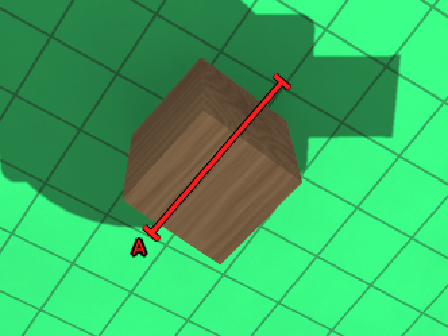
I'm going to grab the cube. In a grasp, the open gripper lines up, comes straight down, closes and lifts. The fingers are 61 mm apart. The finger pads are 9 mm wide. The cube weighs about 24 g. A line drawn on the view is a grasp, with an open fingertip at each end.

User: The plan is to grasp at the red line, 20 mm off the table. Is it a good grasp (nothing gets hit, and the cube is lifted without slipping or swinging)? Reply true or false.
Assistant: true
